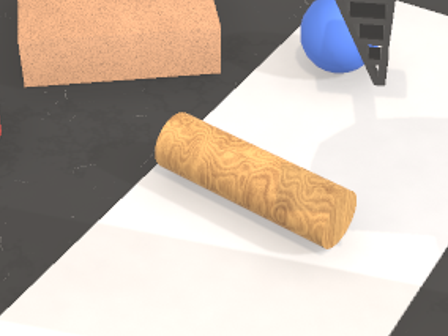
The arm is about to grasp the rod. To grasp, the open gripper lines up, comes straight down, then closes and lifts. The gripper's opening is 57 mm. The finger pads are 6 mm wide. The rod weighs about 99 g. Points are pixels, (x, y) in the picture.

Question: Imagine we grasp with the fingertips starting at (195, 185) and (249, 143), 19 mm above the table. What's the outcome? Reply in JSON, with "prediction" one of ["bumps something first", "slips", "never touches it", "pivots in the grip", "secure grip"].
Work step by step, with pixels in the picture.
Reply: Way in: clear.
The fingers overlap it by 21 mm from their tips.
Width at the pads: 39 mm
Once gripped, the pads press on it head-on.
Weight: about 99 g
Center of mass: (253, 178), 26 mm horizontally from the middle of where it's gripped
The pads can hold that.
Answer: {"prediction": "secure grip"}
